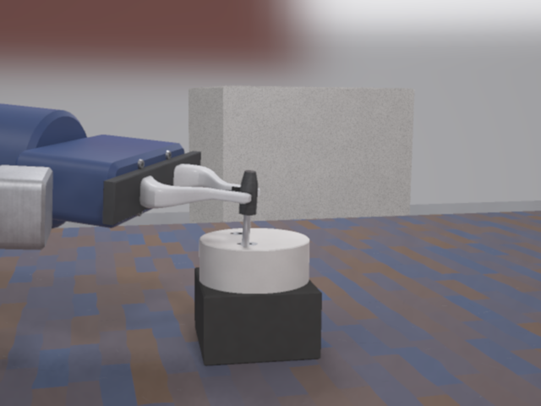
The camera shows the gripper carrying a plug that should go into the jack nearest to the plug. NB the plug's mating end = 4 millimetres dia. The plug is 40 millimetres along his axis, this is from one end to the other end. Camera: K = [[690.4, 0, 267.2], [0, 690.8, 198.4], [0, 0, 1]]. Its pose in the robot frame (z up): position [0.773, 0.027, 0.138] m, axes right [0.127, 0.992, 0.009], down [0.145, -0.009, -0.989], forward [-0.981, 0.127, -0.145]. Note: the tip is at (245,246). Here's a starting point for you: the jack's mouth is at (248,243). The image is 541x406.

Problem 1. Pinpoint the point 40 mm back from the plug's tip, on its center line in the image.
(250,171)
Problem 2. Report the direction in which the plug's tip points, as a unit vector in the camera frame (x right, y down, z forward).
[-0.07, 0.97, 0.22]
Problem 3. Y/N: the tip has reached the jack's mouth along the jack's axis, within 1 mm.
Yes
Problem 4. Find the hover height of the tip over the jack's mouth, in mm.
0.3 mm
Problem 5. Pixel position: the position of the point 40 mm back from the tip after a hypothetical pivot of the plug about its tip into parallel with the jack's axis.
(245,170)
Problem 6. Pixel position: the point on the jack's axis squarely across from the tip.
(248,243)
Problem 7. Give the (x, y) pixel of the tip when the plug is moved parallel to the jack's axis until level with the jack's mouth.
(245,247)
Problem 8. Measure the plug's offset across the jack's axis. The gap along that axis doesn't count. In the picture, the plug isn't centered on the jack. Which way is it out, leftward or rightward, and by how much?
Leftward, 1.5 mm
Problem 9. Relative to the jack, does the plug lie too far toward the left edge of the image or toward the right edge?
It lies too far toward the left edge.
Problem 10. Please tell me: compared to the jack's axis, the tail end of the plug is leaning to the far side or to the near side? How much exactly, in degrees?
Near side, 4 degrees
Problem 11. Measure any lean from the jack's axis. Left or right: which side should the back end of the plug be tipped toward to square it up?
Left
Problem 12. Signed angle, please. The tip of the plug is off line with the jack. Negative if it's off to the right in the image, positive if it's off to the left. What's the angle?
3°
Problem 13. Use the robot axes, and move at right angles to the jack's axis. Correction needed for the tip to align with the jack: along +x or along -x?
-x
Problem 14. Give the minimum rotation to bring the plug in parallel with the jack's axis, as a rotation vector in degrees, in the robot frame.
[3, -5, 0]
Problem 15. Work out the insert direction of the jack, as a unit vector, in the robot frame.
[0.00, 0.00, -1.00]
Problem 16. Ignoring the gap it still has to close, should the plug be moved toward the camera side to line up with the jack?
No
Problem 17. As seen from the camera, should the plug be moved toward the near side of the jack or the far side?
far
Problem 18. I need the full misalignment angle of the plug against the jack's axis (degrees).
6 degrees
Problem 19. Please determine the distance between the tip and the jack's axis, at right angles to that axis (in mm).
8.8 mm
